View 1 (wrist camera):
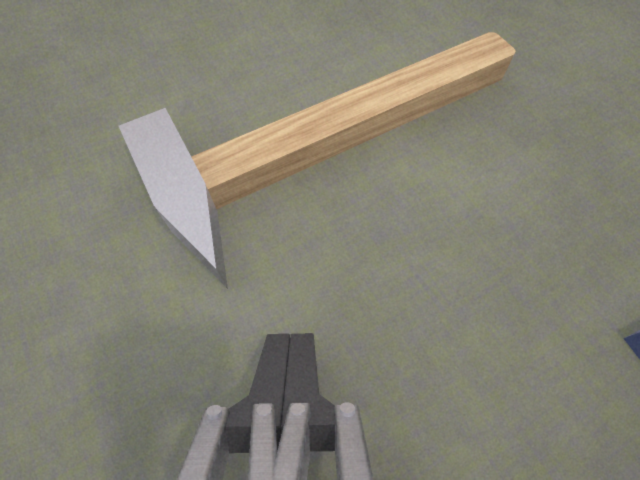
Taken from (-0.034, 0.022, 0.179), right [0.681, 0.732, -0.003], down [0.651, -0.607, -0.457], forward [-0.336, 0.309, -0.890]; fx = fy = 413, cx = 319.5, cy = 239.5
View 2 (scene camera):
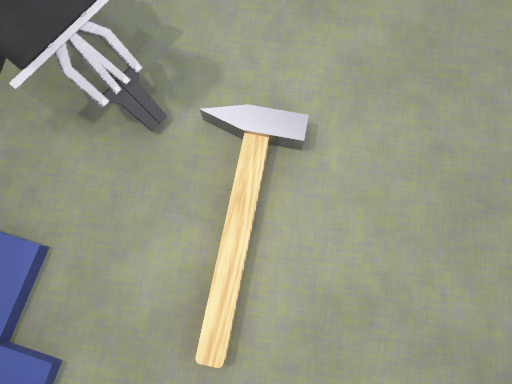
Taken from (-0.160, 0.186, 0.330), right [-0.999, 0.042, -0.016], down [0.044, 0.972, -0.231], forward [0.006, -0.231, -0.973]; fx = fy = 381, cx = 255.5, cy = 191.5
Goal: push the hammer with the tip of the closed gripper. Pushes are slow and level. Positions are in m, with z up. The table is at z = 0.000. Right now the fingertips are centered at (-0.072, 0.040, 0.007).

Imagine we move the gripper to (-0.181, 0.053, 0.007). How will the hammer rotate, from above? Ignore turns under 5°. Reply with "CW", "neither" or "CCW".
CW

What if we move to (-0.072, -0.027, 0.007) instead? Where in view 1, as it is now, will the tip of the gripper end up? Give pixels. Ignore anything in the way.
(153, 468)

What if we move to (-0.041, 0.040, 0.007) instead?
(342, 402)
